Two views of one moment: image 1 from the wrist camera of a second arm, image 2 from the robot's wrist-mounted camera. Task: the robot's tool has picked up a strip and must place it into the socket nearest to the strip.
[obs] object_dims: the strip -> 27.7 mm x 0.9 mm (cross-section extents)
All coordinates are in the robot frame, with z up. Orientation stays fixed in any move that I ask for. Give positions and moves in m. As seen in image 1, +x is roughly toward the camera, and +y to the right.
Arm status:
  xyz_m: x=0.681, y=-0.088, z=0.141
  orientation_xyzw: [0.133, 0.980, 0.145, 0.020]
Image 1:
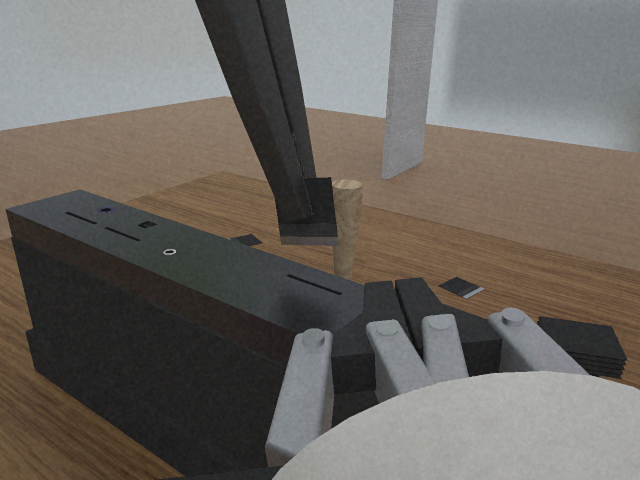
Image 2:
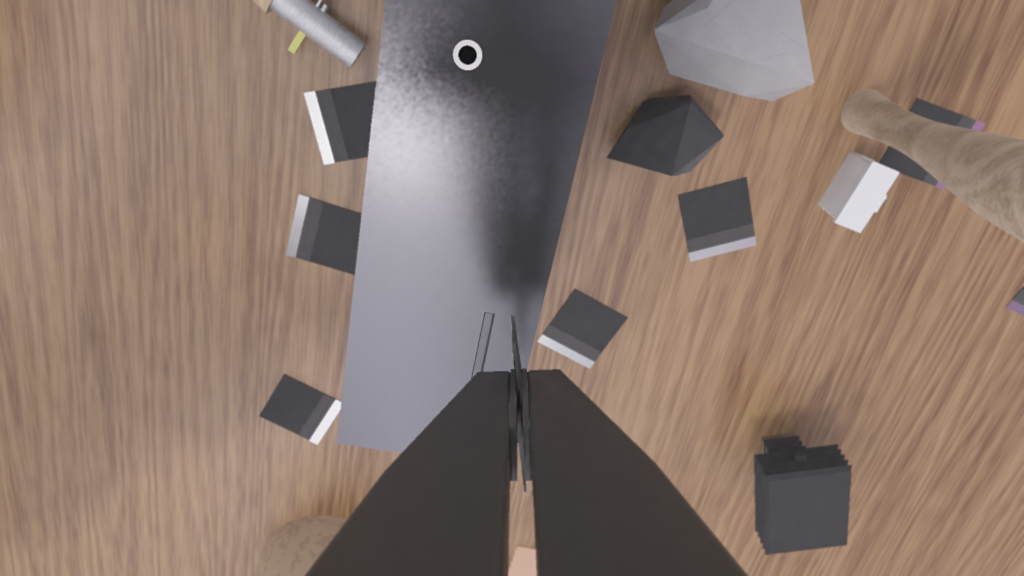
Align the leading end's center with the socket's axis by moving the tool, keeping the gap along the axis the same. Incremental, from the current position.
x=0.010, y=0.003, z=0.000
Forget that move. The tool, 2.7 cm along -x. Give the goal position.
x=0.654, y=-0.088, z=0.141
